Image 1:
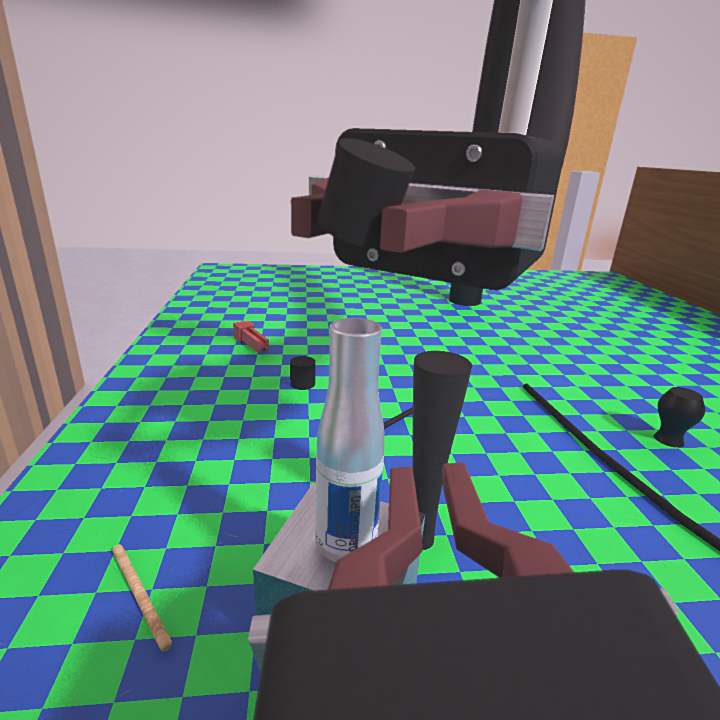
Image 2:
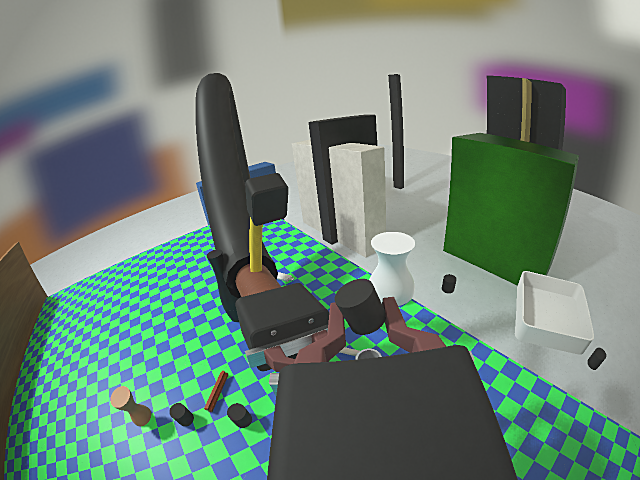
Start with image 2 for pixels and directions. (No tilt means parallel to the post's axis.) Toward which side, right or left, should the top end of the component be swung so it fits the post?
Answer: right
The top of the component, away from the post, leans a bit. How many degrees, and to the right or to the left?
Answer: 20° to the left
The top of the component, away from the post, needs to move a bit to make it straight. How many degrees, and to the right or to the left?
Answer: 20° to the right
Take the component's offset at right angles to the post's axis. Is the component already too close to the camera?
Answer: No
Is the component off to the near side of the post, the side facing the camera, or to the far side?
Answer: far
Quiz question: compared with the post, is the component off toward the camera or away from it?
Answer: Away from it
